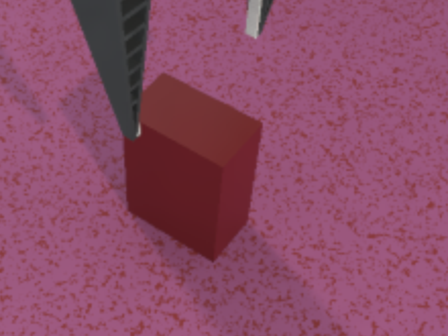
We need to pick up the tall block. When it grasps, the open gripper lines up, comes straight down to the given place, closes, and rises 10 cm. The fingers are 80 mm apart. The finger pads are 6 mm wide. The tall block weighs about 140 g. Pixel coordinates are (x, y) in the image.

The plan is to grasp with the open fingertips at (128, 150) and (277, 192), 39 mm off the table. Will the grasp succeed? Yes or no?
Yes
